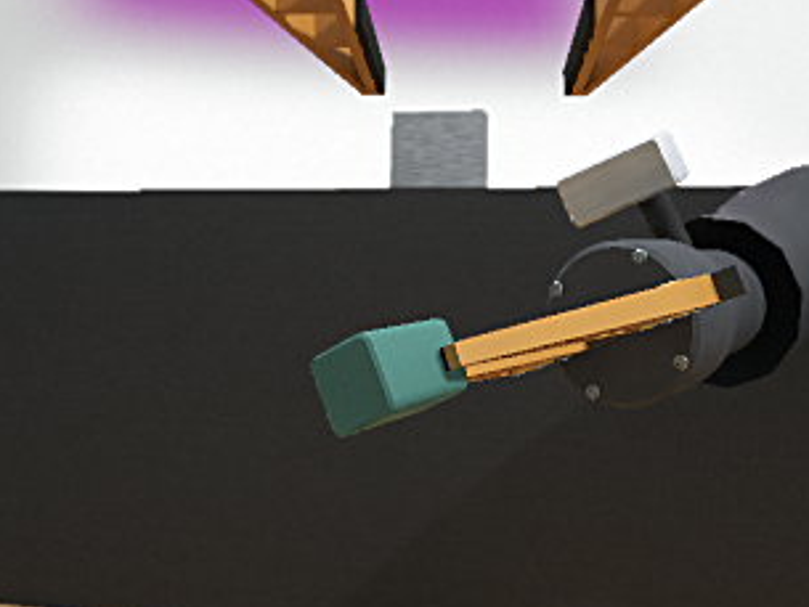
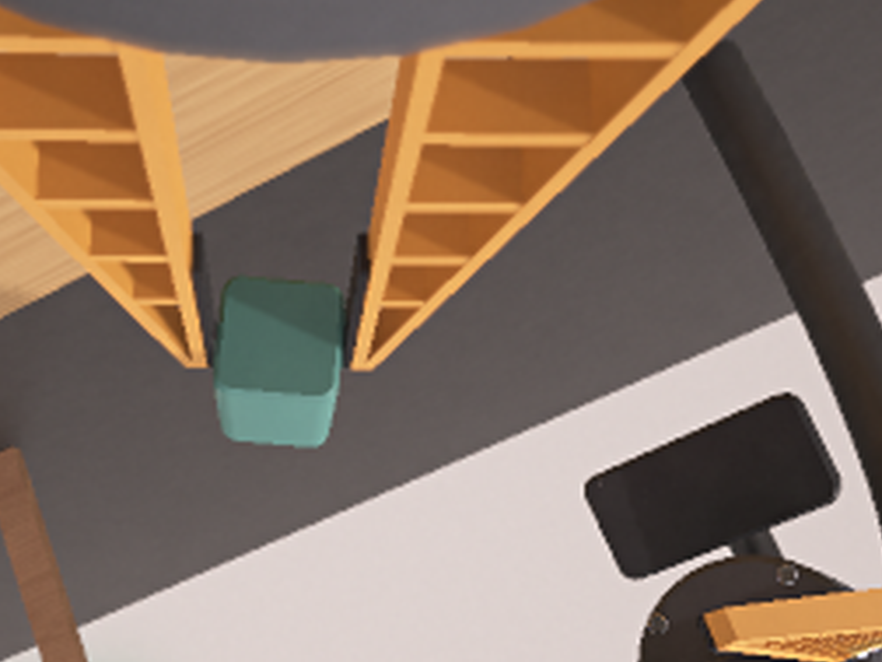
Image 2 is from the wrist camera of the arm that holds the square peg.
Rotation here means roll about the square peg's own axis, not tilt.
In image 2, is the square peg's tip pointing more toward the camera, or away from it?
away
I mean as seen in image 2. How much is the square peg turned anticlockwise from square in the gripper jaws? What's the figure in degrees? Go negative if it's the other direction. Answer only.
-5
